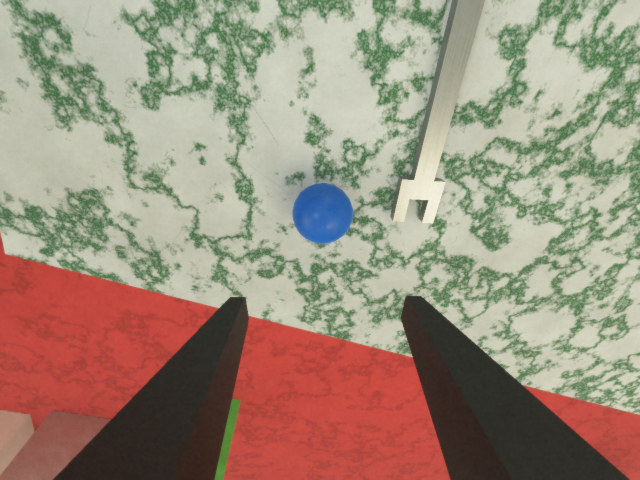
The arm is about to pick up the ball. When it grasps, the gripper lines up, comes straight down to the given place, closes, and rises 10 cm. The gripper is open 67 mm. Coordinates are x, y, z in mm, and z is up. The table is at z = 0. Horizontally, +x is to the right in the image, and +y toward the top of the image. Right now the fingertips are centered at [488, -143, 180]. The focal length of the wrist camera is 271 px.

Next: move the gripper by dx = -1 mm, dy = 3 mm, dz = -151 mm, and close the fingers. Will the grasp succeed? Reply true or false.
false
